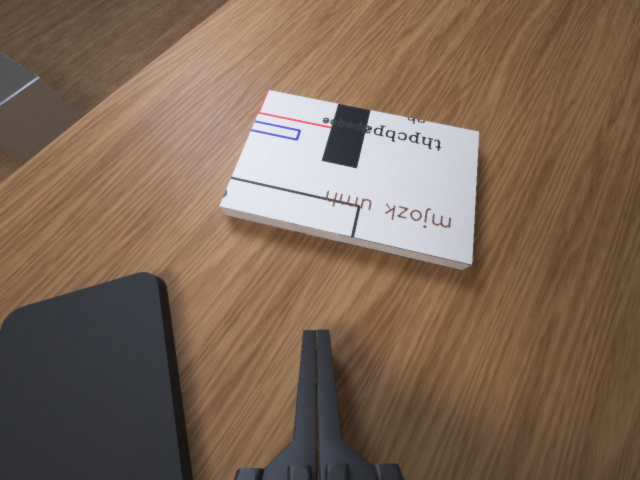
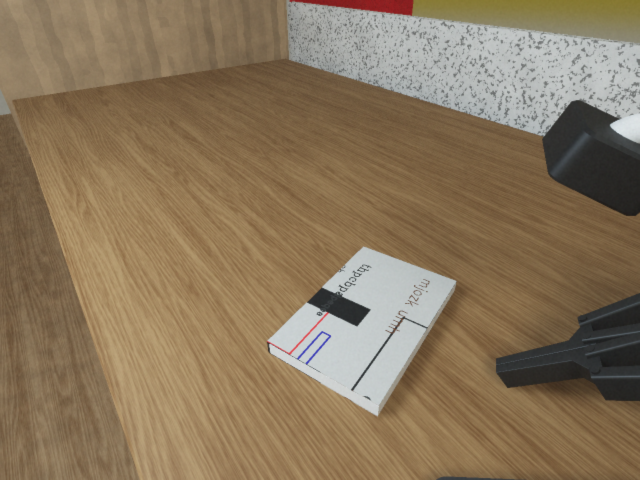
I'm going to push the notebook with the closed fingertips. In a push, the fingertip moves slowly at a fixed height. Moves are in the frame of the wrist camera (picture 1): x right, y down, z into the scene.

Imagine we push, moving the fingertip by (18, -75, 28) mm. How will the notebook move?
It slides along with almost no turn.

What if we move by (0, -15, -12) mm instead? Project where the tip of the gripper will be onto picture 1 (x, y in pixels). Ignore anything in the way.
(315, 315)

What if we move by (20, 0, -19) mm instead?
(364, 358)

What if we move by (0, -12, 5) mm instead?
(316, 313)
